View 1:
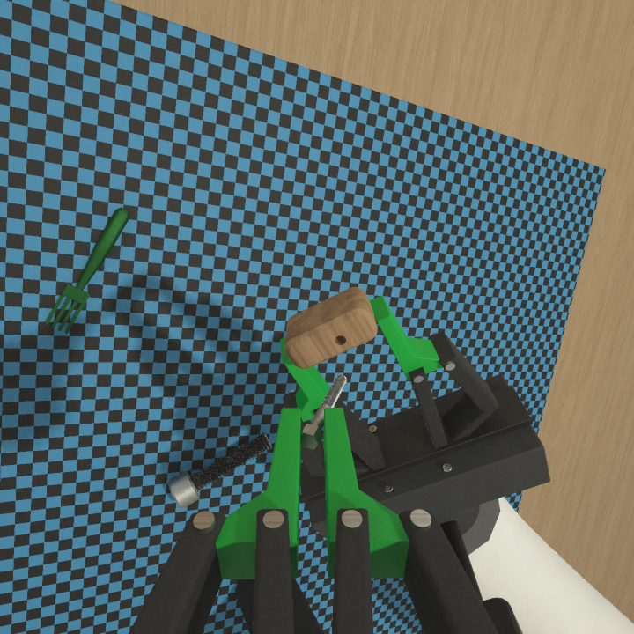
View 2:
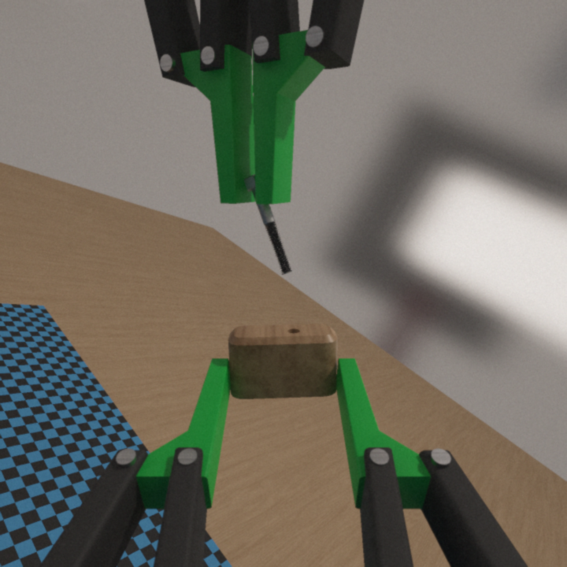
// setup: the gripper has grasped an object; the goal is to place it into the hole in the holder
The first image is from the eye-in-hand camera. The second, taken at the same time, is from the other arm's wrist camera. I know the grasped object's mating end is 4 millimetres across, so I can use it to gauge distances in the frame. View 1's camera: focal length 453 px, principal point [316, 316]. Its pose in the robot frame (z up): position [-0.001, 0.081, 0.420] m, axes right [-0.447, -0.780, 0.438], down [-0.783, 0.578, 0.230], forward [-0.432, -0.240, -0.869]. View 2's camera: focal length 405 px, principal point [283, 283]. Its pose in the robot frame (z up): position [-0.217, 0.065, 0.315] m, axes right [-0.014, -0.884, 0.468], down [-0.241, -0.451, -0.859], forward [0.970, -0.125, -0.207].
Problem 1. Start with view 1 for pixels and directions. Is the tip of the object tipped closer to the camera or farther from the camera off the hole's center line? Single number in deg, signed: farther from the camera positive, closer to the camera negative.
+3
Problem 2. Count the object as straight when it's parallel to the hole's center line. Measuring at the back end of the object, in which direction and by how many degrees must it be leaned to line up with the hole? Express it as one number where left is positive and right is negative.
-21°
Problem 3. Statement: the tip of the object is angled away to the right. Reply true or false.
true
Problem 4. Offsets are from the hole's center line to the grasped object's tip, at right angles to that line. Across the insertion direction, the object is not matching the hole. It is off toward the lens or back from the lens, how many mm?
Back from the lens, 3.0 mm.
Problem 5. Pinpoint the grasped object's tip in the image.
[341, 379]
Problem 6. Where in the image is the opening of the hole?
[340, 340]
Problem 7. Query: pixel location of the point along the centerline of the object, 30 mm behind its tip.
[310, 436]
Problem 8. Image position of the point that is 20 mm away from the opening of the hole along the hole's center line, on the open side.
[343, 370]
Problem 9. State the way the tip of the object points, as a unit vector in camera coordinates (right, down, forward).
[0.35, -0.44, 0.83]
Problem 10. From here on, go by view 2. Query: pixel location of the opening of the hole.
[293, 331]
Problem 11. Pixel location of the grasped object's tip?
[287, 273]
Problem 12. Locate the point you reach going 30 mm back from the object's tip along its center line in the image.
[255, 183]
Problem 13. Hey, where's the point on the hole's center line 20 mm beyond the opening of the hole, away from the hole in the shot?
[293, 273]
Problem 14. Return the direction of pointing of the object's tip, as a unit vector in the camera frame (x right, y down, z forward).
[0.33, 0.94, 0.07]
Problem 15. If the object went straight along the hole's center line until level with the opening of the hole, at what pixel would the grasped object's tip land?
[287, 333]
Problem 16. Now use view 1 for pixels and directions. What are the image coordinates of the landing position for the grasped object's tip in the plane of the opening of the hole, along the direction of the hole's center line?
[338, 347]
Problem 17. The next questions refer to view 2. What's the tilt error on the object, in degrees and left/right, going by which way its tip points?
19° right
